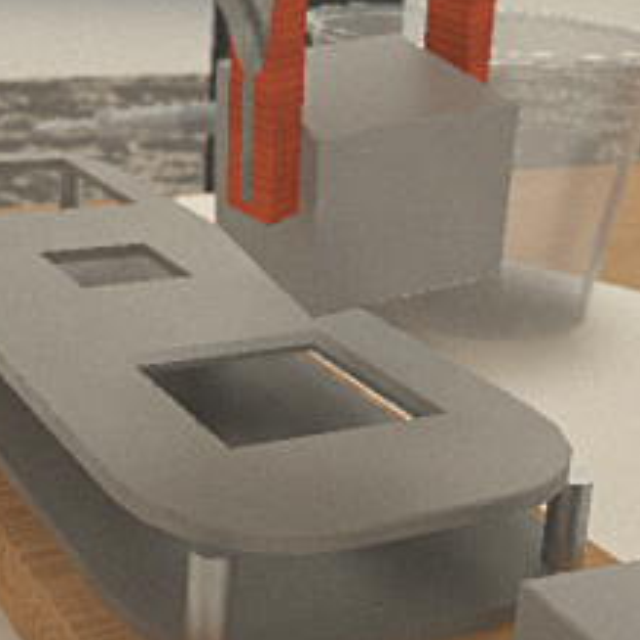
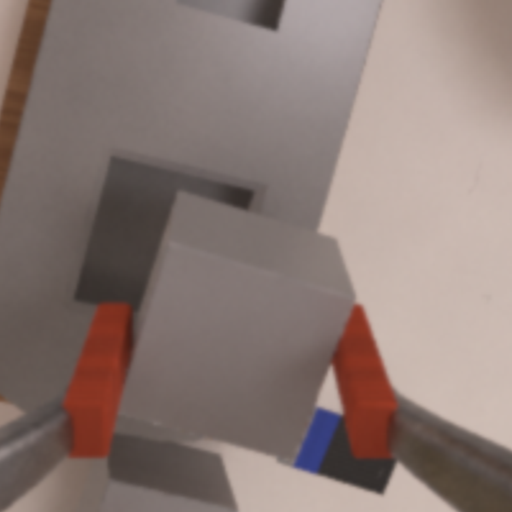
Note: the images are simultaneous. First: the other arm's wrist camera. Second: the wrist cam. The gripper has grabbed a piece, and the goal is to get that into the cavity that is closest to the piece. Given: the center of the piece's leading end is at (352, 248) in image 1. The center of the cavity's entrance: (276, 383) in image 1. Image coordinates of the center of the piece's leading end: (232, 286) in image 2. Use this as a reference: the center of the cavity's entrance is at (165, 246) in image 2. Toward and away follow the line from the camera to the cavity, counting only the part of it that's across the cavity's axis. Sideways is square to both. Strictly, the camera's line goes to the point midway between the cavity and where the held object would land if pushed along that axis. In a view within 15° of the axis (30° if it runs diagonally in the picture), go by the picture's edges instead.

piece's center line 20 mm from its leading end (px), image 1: (360, 106)
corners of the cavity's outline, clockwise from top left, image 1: (135, 358), (312, 335), (427, 409), (232, 441)
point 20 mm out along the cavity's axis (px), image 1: (287, 234)
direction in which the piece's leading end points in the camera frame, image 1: [-0.01, 0.91, 0.42]
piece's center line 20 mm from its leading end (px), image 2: (232, 345)
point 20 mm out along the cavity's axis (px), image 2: (177, 277)
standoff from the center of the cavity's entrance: 17.4 mm
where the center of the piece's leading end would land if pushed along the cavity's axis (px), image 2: (216, 259)
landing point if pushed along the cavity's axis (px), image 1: (342, 374)
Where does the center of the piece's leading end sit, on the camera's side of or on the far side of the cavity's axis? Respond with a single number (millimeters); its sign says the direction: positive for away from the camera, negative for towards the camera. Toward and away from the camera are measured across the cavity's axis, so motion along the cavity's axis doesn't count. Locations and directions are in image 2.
6.6
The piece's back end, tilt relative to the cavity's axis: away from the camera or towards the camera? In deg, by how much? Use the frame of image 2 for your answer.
away, 2°
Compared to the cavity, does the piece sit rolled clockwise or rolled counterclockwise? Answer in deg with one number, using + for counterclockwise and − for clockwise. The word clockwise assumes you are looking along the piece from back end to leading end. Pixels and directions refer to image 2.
-2
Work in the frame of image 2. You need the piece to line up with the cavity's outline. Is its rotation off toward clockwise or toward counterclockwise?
It's off toward clockwise.
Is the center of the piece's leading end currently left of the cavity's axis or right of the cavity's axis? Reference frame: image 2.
right
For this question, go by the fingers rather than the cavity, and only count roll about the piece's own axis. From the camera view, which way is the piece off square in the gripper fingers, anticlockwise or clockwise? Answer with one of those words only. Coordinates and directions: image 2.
clockwise
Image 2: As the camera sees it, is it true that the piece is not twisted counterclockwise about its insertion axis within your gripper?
Yes
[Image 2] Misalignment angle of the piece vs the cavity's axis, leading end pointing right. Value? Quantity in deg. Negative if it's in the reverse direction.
12
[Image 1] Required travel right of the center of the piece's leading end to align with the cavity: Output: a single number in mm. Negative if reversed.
-8.4
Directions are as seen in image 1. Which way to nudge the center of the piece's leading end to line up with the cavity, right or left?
left
